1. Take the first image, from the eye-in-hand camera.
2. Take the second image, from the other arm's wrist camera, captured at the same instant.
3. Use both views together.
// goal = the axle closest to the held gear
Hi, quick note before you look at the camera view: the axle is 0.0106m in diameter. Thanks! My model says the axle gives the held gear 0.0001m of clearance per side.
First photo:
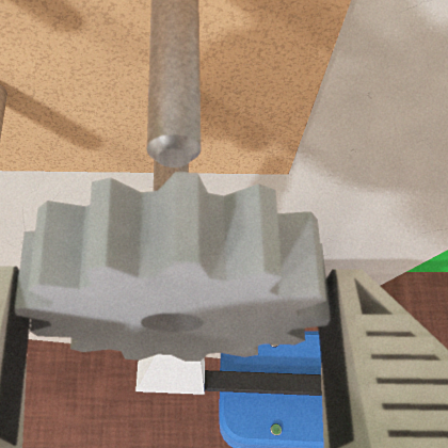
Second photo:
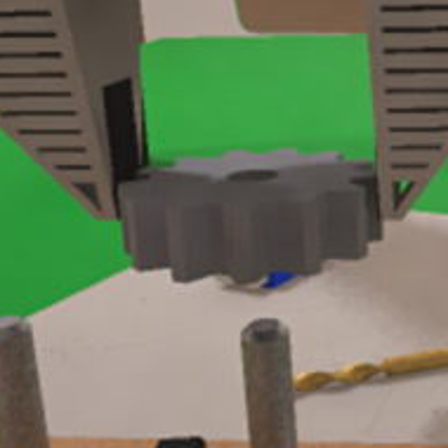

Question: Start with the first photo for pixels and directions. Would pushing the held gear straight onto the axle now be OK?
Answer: Yes. It's lined up and straight, so guide it straight on.
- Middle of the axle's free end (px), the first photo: (173, 158)
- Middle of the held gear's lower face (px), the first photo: (172, 248)
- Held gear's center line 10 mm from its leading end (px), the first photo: (172, 300)
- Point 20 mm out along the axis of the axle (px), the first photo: (172, 252)
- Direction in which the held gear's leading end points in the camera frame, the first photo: [0.02, -0.90, 0.43]
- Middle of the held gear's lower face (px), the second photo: (257, 240)
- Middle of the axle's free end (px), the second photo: (264, 324)
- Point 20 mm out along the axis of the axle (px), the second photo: (257, 236)
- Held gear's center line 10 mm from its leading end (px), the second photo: (254, 194)
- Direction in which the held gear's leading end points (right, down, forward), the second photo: [0.02, 0.97, 0.26]
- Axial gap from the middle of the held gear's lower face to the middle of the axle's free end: 19.2 mm
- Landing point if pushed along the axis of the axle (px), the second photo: (264, 324)
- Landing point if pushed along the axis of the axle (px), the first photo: (173, 158)

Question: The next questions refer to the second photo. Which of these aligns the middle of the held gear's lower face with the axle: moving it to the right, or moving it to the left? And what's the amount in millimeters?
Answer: 0.1 mm right

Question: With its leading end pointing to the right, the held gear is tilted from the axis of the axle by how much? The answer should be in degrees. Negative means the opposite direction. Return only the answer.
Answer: 0
